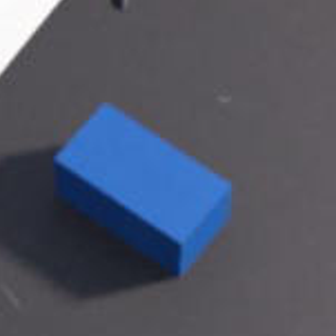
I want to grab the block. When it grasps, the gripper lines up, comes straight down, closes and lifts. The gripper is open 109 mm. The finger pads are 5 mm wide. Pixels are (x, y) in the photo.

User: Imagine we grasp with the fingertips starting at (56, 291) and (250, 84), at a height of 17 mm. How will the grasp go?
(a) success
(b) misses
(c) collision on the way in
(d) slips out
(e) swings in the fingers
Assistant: a
